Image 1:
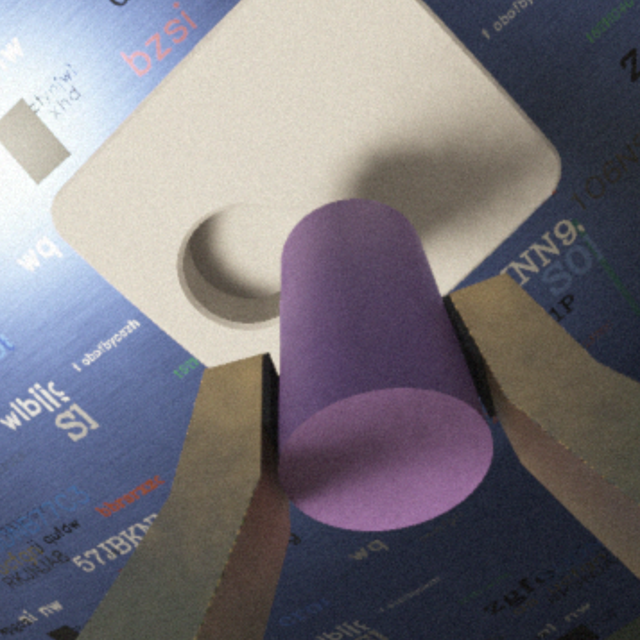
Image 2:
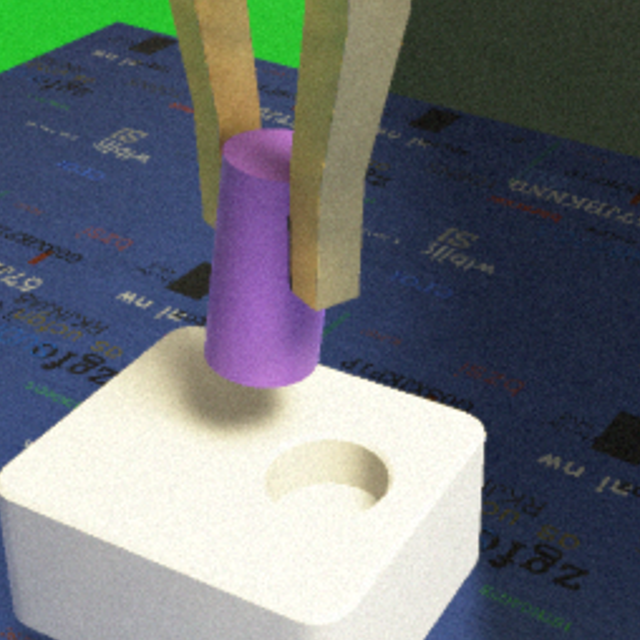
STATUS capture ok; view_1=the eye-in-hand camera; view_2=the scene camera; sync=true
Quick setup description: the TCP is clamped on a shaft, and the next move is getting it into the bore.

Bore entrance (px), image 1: (246, 269)
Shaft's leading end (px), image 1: (352, 262)
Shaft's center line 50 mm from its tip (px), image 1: (384, 450)
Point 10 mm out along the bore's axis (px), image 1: (245, 287)
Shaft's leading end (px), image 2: (261, 354)
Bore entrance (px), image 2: (327, 473)
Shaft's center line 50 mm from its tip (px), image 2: (282, 167)
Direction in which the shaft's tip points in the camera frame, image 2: [-0.13, 0.89, 0.44]
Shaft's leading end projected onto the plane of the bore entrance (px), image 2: (263, 428)
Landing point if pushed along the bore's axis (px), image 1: (341, 224)
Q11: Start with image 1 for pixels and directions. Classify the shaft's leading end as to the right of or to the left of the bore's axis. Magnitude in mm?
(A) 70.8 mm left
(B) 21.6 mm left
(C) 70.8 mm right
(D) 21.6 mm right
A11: D
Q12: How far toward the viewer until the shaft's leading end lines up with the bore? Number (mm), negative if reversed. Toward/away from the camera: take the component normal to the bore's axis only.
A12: -8.7
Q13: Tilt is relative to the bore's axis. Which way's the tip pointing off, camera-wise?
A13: Toward the camera.
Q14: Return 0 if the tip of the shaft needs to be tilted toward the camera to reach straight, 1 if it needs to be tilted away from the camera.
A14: 1
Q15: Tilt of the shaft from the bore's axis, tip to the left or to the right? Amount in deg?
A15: Right, 2°
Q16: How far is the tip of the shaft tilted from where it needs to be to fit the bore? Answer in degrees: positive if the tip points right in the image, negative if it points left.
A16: +2°
